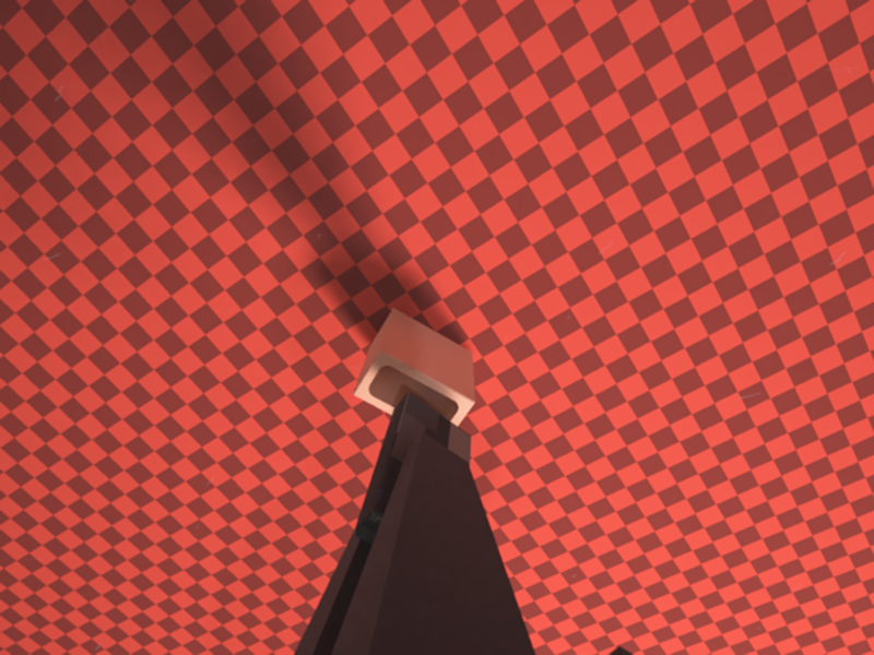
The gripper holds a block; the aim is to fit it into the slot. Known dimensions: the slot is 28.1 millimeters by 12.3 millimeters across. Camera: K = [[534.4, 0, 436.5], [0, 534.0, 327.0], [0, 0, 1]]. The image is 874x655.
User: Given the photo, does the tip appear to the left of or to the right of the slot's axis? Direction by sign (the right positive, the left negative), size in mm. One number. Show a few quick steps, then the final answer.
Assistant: Tip at (432, 423), slot at (413, 398)
Gap along the axis ≈ 7.6 mm
Pushed straight in, it lands at (433, 409)
Its miss has a component of 21.2 px to the right
Scale that way ≈ 3.2 px/mm
Offset = 21.2 / 3.2 = 6.6 mm
So: 6.6

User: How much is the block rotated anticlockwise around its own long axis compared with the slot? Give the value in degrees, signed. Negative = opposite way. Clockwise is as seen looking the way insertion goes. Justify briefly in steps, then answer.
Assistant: Across its tip, its midline runs from (401, 401) to (463, 444)
Matched to the slot, that would run from (399, 404) to (465, 441)
So it's rolled about 6° clockwise
So: -6

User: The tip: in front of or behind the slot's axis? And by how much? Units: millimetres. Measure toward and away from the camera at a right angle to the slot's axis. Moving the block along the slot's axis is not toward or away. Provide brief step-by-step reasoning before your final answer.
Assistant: Tip at (432, 423), slot at (413, 398)
Gap along the axis ≈ 7.6 mm
Pushed straight in, it lands at (433, 409)
Its miss has a component of 8.9 px away from the viewer
Scale that way ≈ 2.77 px/mm
Offset = 8.9 / 2.77 = 3.2 mm
So: 3.2 mm behind

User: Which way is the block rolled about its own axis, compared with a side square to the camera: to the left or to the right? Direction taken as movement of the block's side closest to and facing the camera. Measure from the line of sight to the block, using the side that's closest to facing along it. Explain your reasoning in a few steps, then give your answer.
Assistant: Across its tip, its midline runs from (401, 401) to (463, 444)
Square to the camera, that would run from (394, 416) to (470, 430)
So it's rolled about 28° to the right
So: Right

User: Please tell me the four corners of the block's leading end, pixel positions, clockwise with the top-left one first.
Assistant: (408, 392), (470, 436), (455, 452), (394, 409)

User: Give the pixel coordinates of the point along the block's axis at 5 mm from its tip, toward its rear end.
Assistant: (431, 432)
